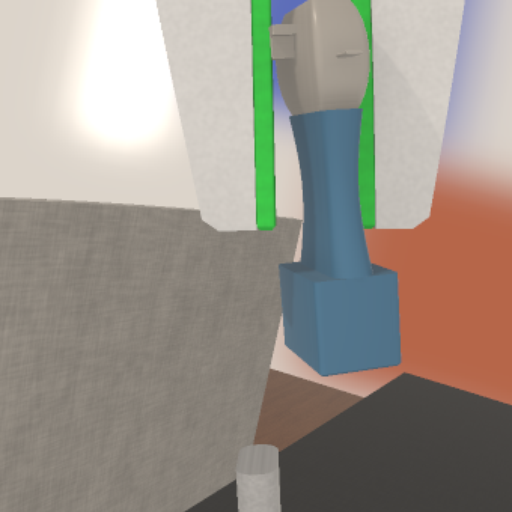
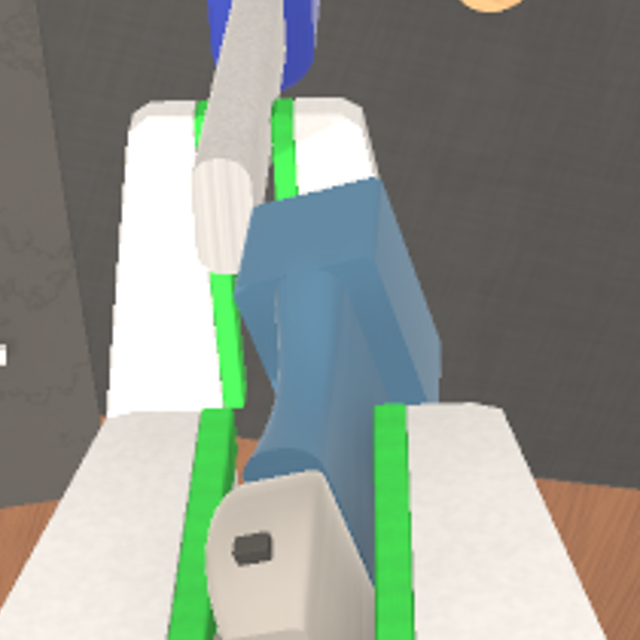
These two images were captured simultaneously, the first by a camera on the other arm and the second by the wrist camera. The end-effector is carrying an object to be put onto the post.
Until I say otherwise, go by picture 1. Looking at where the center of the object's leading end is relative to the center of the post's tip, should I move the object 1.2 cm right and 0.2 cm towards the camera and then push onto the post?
No. That move goes the wrong way. Swing the object's back end 2° right and 2° away from the camera, pivoting on its leading end. Twist it 16° clockwise, as seen from its back end. Move the object 1.2 cm left and 0.2 cm towards the camera. Then slide it straight on.
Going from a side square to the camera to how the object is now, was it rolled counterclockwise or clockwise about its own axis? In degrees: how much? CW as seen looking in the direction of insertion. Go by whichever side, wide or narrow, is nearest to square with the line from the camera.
18° counterclockwise
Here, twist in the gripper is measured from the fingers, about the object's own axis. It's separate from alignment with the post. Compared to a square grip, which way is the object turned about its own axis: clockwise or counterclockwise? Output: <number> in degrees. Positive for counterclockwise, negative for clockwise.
16
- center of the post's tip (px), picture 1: [257, 458]
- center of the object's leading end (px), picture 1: [340, 355]
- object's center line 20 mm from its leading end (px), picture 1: [330, 205]
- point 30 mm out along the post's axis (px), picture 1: [246, 237]
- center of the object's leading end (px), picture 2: [347, 278]
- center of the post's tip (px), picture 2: [223, 217]
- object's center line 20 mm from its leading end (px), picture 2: [330, 433]
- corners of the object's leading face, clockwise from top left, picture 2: [248, 205], [379, 172], [442, 346], [318, 374]
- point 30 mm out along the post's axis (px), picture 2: [186, 416]
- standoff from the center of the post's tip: 1.4 cm
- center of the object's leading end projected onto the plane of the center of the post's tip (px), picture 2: [351, 197]
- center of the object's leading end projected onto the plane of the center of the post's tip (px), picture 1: [341, 451]
